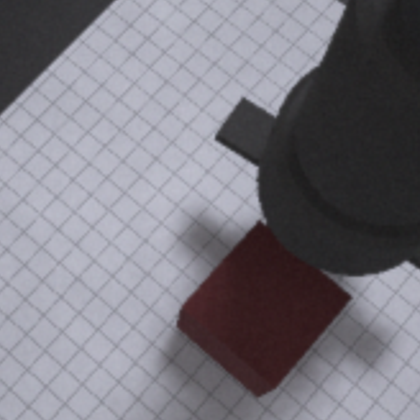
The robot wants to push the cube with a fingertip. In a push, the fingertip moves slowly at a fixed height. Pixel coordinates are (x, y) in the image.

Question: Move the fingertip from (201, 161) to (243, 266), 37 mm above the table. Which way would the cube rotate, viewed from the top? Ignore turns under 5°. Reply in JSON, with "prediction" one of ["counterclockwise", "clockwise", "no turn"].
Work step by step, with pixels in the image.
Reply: In the image, it goes mostly down.
The center of mass is at (258, 313). Projected to the push's height, it's at (262, 307).
The push's line passes through the center of mass.
Pushing down, through the center of mass, slides it with almost no turn.
Answer: {"prediction": "no turn"}
